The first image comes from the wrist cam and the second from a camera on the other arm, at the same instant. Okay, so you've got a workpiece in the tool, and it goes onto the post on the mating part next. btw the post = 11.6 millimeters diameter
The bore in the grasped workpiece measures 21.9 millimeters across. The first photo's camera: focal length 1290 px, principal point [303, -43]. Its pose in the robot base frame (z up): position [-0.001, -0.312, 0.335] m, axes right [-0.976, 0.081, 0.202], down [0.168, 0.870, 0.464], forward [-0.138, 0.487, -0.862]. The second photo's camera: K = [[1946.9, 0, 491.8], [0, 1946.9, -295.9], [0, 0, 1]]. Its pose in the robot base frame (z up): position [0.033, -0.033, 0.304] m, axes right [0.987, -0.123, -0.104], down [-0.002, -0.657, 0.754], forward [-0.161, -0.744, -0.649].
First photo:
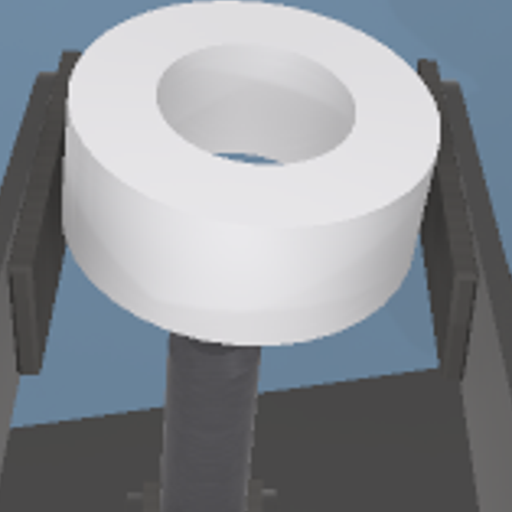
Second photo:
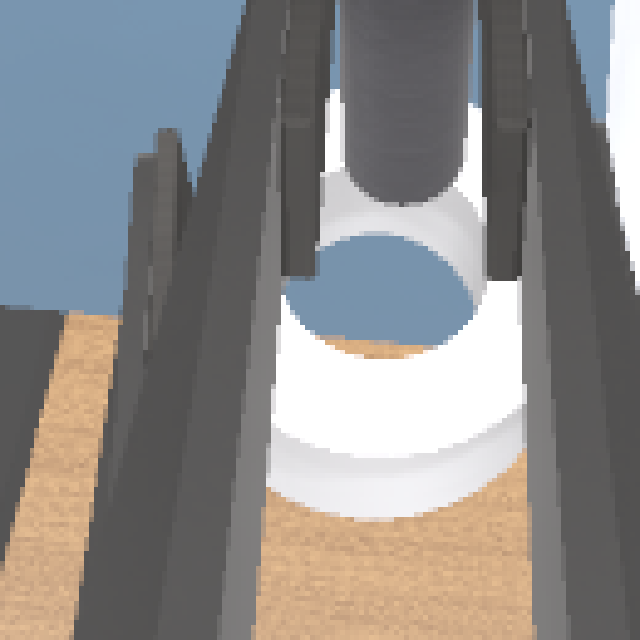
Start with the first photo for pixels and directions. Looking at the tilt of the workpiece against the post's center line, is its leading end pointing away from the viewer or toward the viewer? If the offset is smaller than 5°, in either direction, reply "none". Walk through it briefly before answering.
If it were straight, the workpiece would be seen about 49° from end-on
It's seen about 49° from end-on
Its back end leans 49 - 49 = 0°
Answer: none

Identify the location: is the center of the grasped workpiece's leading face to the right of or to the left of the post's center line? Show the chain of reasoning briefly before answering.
Leading end at [240, 213], post at [215, 331]
Gap along the axis ≈ 19.0 mm
Pushed straight on, it lands at [230, 332]
Its miss has a component of 14.6 px to the right
Scale that way ≈ 8.19 px/mm
Offset = 14.6 / 8.19 = 1.8 mm
Answer: right

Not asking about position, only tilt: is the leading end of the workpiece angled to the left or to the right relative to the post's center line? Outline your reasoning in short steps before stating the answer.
Leading end at [240, 213]
10 mm back along its center line: [250, 144]
If it were straight, that would be at [246, 144]
The difference has a component of 4.4 px to the right
At about 9.0 px/mm, that's 4.4 / 9.0 = 0.5 mm
Its back end leans asin(0.5 / 10) = 3° that way, so its leading end points to the left
Answer: left

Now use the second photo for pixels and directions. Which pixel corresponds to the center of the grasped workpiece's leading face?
[384, 256]

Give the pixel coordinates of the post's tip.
[403, 160]

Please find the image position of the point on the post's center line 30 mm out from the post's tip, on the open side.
[400, 304]

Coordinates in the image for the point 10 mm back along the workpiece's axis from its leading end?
[379, 301]

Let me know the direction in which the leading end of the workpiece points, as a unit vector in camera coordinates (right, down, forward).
[0.09, -0.68, -0.73]

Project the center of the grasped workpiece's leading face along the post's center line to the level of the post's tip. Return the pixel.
[384, 161]
